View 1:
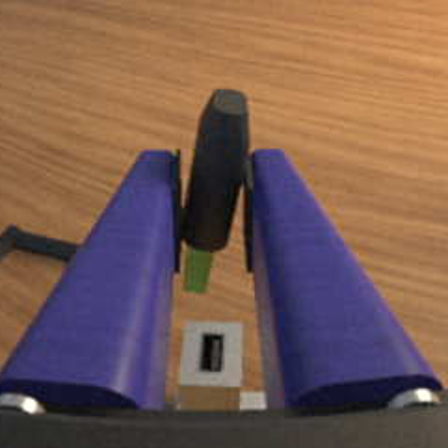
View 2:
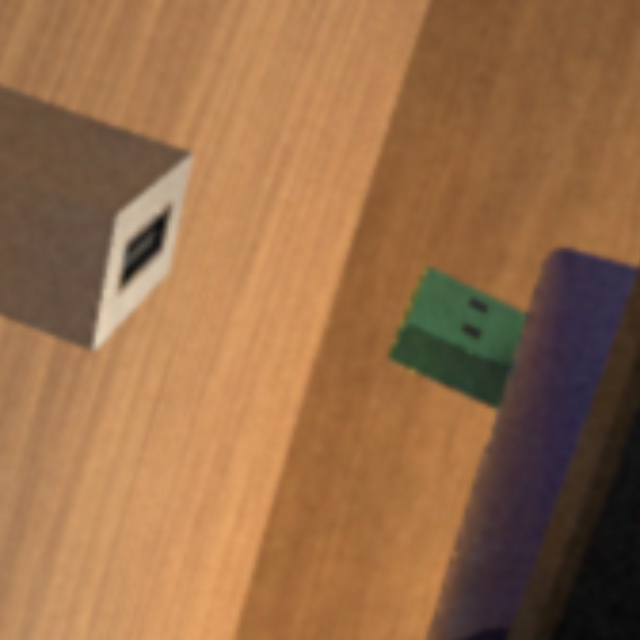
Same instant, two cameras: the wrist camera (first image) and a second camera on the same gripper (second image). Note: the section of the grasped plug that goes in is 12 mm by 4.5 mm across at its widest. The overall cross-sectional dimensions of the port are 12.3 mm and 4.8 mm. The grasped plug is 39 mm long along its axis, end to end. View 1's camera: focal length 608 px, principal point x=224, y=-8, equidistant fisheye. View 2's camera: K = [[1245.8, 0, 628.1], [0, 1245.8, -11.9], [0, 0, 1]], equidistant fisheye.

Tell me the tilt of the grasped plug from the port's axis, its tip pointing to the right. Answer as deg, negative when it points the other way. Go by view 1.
-10
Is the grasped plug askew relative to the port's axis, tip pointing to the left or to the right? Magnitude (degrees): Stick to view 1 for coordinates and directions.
10° left
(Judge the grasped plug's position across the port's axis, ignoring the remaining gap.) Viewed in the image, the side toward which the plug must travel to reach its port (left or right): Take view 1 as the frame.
Right
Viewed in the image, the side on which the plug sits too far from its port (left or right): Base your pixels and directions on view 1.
Left
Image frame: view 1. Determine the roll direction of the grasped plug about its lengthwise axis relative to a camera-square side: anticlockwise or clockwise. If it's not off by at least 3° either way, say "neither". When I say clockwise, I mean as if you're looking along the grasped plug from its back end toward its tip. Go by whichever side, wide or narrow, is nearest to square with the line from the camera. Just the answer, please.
anticlockwise
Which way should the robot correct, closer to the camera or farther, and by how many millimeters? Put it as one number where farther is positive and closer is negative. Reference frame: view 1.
+2 mm
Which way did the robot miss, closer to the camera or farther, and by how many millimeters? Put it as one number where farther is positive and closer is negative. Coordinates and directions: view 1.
-2 mm
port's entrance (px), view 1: x=211, y=352
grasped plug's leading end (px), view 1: x=194, y=274
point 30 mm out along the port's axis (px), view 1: x=209, y=251
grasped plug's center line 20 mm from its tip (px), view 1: x=211, y=193
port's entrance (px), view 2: x=145, y=246
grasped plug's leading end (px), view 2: x=407, y=309
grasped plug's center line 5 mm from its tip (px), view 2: x=457, y=334
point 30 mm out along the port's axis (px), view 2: x=452, y=345
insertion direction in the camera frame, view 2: [-0.96, -0.29, -0.06]
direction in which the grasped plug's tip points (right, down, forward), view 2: [-0.89, -0.45, -0.08]
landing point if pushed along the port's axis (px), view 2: x=144, y=223
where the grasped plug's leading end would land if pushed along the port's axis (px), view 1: x=197, y=357
